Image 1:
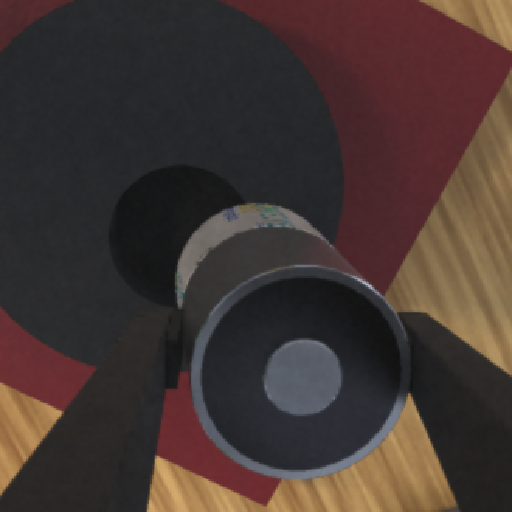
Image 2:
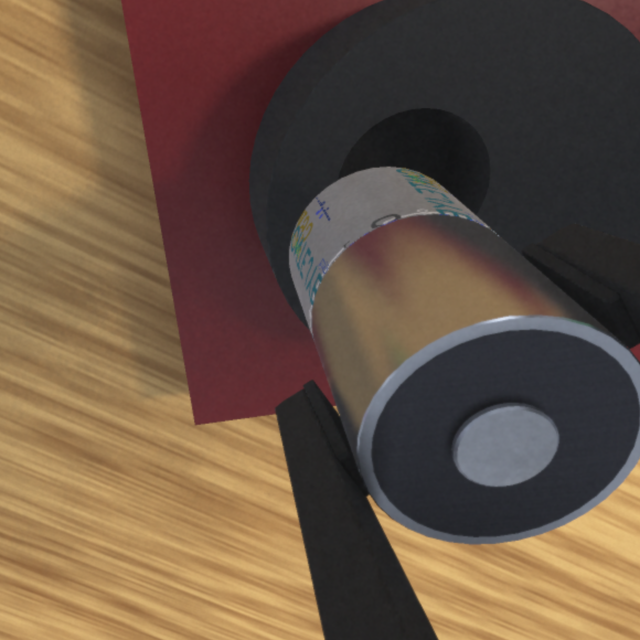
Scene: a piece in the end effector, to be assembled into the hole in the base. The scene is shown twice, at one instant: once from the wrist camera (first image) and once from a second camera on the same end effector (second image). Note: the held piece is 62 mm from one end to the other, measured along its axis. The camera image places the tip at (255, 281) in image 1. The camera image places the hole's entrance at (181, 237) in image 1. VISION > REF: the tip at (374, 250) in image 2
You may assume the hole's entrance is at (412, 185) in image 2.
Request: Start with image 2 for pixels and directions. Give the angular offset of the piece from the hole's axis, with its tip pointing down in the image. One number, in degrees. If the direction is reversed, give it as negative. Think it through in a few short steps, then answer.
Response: Tip at (374, 250)
50 mm back along its center line: (468, 391)
If it were straight, that would be at (484, 381)
The difference has a component of 10.2 px down in the image
At about 6.81 px/mm, that's 10.2 / 6.81 = 1.5 mm
Its tail end leans asin(1.5 / 50) = 2° that way, so its tip points up in the image
Answer: -2

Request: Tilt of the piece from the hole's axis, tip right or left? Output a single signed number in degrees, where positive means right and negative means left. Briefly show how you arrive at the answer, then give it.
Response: Tip at (374, 250)
50 mm back along its center line: (468, 391)
If it were straight, that would be at (484, 381)
The difference has a component of 13.6 px left
At about 7.76 px/mm, that's 13.6 / 7.76 = 1.8 mm
Its tail end leans asin(1.8 / 50) = 2° that way, so its tip points right
Answer: 2

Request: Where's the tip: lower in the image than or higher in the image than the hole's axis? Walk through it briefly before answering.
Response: Tip at (374, 250), hole at (412, 185)
Gap along the axis ≈ 26.4 mm
Pushed straight in, it lands at (341, 211)
Its miss has a component of 25.9 px down in the image
Scale that way ≈ 4.38 px/mm
Offset = 25.9 / 4.38 = 5.9 mm
Answer: lower
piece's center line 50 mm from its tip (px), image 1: (290, 353)
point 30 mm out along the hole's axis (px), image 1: (180, 264)
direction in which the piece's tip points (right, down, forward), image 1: [-0.09, -0.19, 0.98]
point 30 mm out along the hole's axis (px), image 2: (466, 227)
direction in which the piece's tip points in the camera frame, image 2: [0.06, -0.46, 0.88]
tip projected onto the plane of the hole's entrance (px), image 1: (247, 256)

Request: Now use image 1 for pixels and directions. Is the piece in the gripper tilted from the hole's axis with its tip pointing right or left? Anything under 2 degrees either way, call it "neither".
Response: left

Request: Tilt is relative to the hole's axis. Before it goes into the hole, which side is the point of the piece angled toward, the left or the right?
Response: It's angled toward the left.
